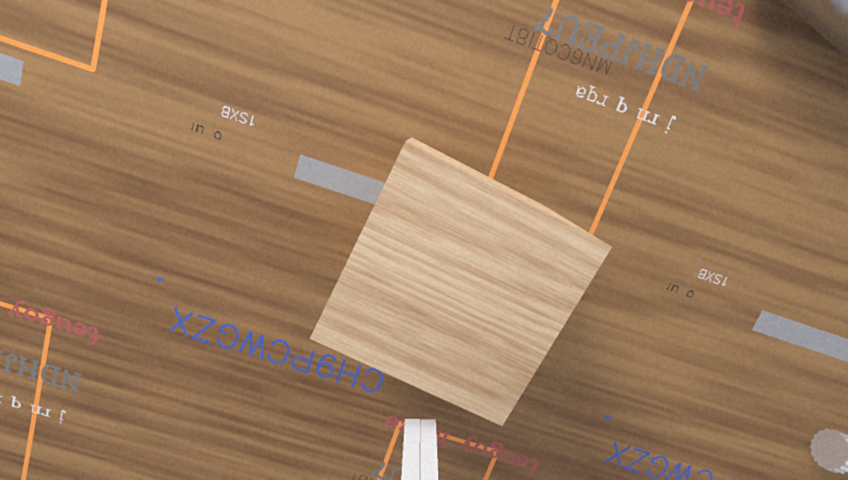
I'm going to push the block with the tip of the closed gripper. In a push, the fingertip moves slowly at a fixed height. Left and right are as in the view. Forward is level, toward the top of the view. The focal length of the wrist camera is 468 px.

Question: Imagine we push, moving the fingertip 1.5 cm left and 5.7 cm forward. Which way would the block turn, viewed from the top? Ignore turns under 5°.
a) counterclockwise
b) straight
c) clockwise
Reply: c

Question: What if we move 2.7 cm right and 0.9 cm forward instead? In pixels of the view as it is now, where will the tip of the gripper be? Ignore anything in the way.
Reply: (522, 421)

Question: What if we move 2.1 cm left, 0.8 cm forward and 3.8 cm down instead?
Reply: (359, 357)

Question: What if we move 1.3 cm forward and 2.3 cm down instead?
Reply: (420, 364)
